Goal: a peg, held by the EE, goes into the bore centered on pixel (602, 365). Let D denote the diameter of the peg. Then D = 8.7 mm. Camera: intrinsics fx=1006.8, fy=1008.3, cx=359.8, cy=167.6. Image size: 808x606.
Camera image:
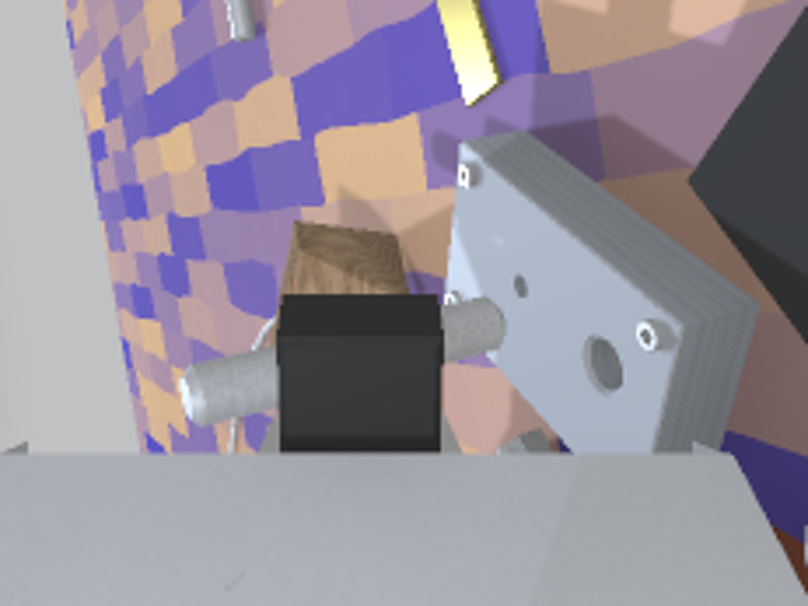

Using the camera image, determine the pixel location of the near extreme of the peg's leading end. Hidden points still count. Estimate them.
(504, 318)

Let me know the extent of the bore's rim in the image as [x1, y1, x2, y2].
[586, 339, 619, 392]

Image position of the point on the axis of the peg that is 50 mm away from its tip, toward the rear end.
(191, 397)

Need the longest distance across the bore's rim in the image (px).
55 px

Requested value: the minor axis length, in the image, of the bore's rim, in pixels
29 px

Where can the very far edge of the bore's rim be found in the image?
(588, 369)

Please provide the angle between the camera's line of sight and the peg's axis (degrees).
60.9 degrees

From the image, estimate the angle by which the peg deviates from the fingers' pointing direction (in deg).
64.9 degrees

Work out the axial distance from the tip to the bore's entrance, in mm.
27.0 mm

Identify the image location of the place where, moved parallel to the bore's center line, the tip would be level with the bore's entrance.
(631, 286)

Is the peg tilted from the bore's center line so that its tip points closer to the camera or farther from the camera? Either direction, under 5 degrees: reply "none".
none

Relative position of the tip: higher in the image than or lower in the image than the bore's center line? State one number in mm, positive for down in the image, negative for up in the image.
-11.7

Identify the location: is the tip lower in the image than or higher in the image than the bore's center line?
Higher

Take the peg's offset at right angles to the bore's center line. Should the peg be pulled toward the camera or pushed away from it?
pushed

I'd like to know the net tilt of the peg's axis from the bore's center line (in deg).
0.5 degrees
